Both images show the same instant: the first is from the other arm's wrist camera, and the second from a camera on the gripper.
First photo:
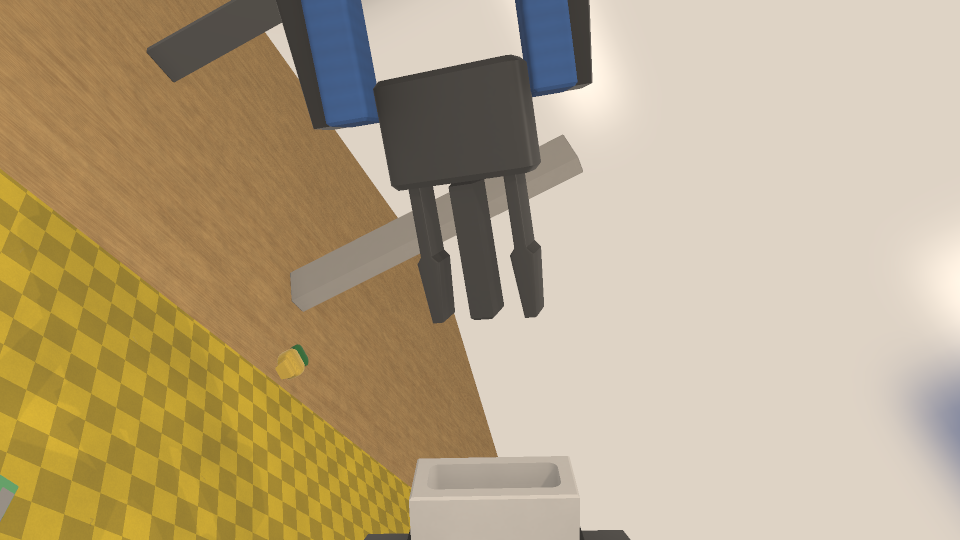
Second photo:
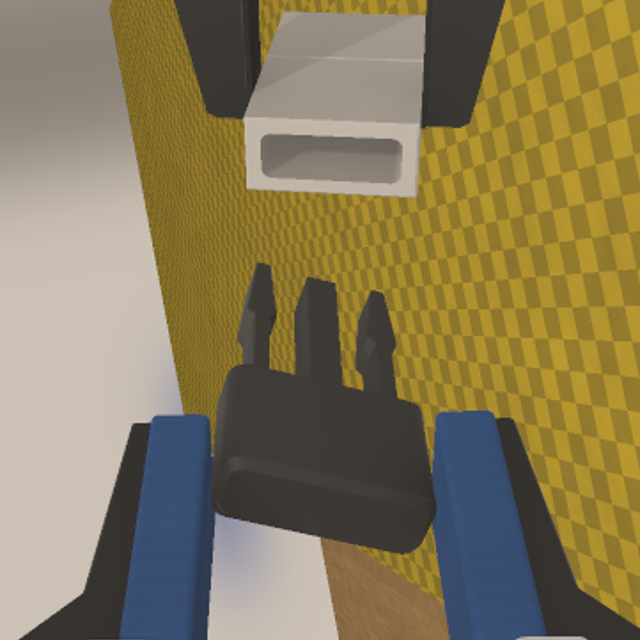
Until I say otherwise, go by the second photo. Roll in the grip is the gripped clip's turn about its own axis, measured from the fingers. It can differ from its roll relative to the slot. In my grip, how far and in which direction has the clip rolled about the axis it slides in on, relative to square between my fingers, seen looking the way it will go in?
18° clockwise
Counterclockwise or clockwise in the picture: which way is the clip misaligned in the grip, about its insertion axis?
clockwise
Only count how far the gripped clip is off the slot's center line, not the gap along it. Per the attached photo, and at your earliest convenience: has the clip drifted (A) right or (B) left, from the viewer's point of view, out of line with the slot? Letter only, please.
A
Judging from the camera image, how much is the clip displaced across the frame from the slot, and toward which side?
2 mm toward the right
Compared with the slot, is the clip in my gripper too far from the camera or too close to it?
It's too far from the camera.
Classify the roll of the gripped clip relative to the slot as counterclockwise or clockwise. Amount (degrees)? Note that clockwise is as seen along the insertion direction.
18° clockwise
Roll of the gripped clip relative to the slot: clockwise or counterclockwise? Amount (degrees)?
18° clockwise
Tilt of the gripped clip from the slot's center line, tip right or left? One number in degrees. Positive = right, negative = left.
-8
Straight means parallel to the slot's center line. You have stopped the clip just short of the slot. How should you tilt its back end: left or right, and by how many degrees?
Left, 8°
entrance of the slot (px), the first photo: (493, 475)
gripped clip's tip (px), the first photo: (488, 314)
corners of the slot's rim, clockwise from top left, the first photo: (430, 464), (556, 462), (562, 487), (426, 489)
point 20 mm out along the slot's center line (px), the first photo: (491, 365)
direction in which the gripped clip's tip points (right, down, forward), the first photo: [0.16, 0.97, 0.21]
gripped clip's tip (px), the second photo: (314, 295)
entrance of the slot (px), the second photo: (330, 158)
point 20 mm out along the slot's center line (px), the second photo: (317, 223)
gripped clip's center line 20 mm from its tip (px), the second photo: (318, 386)
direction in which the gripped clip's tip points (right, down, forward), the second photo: [0.01, -0.51, 0.86]
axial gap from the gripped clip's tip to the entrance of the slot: 26 mm
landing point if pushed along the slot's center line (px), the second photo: (332, 203)
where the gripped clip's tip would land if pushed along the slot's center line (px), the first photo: (491, 451)
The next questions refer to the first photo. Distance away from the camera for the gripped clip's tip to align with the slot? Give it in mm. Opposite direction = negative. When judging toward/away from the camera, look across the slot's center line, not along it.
-8
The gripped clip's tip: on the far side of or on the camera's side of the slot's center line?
far side
